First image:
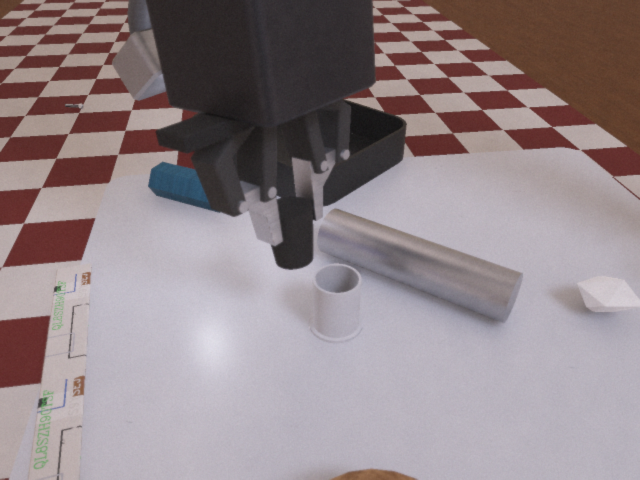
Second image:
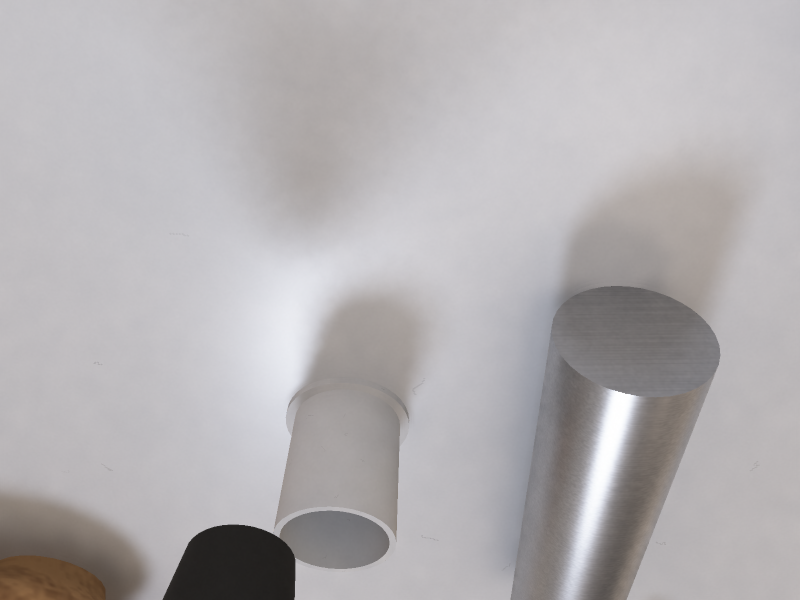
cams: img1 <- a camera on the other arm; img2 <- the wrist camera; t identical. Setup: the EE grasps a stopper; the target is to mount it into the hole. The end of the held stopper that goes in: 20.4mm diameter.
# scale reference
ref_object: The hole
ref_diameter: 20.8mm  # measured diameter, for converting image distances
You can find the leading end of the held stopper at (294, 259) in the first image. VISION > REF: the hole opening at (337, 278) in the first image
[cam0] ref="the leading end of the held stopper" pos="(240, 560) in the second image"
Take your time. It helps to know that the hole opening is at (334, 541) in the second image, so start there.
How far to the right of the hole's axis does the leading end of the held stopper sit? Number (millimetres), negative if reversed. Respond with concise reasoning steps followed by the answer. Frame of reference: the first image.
Leading end at (294, 259), hole at (337, 278)
Gap along the axis ≈ 12.5 mm
Pushed straight in, it lands at (295, 280)
Its miss has a component of 42.0 px to the left
Scale that way ≈ 2.11 px/mm
Offset = 42.0 / 2.11 = 19.9 mm
So: -19.9
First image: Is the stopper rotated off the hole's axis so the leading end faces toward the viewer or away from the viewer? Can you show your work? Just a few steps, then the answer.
Leading end at (294, 259)
20 mm back along its center line: (289, 221)
If it were straight, that would be at (293, 223)
The difference has a component of 2.5 px away from the viewer
At about 1.25 px/mm, that's 2.5 / 1.25 = 2.0 mm
Its back end leans asin(2.0 / 20) = 6° that way, so its leading end points toward the viewer
So: toward
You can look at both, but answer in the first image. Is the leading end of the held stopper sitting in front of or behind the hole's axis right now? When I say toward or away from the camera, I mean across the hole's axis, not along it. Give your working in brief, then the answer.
The first image: leading end at (294, 259), hole at (337, 278)
The second image: leading end at (240, 560), hole at (334, 541)
Let g be the gap along the axis, d the offset away from the first image's camera, and s the offset to the right in the first image
s ≈ -20.0 mm
In the first image it looks 8.2 mm out along the axis: 0.77 g + 0.63 d + 0.03 s = 8.2
In the second image it looks 4.1 mm out along the axis: 0.87 g - 0.33 d + 0.36 s = 4.1
Solving: g = 12.5 mm, d = -1.3 mm
So: in front
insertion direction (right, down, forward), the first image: [-0.01, 0.82, 0.58]
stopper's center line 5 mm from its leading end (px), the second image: (234, 589)
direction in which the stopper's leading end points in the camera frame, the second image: [0.00, -0.53, 0.84]
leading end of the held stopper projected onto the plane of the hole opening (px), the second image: (255, 492)
